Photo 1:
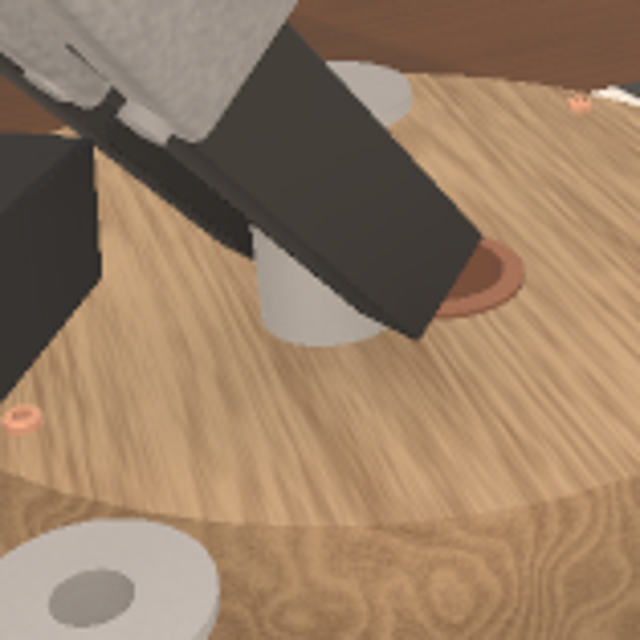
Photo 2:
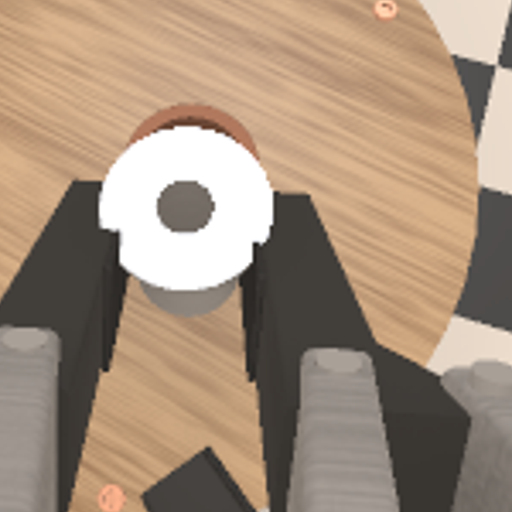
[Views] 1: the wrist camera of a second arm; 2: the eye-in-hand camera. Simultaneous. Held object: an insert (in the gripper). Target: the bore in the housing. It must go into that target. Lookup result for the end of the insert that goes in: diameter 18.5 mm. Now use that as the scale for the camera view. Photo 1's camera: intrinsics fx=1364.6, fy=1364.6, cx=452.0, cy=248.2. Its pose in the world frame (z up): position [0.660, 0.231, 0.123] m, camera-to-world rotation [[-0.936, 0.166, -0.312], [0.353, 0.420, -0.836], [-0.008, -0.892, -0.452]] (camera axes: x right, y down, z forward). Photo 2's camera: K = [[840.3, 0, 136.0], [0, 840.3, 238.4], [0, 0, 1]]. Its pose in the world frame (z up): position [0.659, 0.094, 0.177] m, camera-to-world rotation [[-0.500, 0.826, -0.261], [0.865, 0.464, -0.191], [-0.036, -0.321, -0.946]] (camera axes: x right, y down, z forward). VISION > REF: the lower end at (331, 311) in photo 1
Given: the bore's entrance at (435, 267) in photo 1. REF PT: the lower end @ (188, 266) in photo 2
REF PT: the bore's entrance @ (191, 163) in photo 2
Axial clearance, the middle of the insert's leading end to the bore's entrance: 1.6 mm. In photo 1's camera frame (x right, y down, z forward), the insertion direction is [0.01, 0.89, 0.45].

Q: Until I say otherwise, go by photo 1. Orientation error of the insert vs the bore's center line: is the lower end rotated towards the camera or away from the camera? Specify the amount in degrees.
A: 1° towards
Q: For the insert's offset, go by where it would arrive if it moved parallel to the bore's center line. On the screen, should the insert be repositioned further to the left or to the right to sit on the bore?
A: It should be repositioned further to the right.
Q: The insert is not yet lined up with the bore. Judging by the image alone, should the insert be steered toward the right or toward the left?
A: Toward the right
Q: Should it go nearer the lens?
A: No
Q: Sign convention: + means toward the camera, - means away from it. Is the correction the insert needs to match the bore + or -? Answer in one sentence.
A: The correction is -.
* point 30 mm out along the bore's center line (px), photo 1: (432, 70)
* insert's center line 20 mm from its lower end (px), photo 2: (186, 230)
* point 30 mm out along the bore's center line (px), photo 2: (195, 85)
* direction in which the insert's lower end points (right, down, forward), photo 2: [0.07, 0.31, 0.95]
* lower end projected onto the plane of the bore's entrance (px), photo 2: (188, 268)
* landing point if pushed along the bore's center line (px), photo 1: (331, 321)
